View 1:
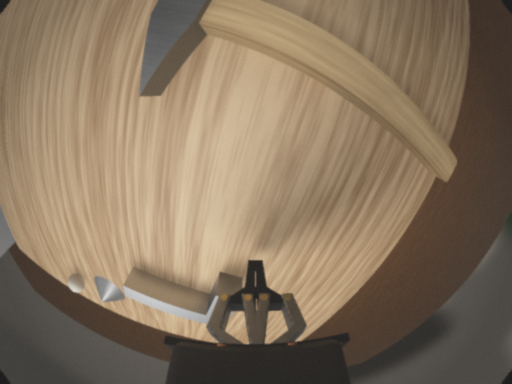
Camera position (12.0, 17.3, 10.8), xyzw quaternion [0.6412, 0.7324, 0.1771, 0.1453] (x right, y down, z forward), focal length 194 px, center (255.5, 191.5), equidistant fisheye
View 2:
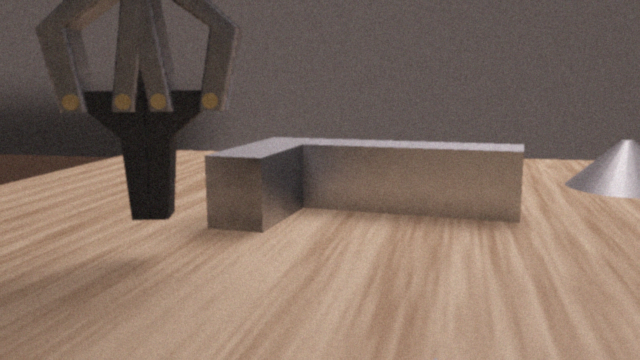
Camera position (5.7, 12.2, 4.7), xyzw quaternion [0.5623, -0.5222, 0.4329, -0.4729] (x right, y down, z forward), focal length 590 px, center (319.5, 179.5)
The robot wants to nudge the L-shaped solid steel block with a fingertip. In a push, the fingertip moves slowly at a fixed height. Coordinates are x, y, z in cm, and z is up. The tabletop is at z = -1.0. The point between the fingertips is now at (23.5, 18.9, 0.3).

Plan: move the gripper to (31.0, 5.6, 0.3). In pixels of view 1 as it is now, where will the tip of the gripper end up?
(130, 287)

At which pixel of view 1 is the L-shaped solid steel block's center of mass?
(188, 299)

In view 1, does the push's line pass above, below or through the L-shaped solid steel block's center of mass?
Above it

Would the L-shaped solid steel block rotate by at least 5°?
Yes

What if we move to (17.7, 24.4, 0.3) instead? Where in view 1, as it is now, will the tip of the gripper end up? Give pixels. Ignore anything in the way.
(345, 209)

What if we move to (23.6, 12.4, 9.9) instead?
(134, 369)
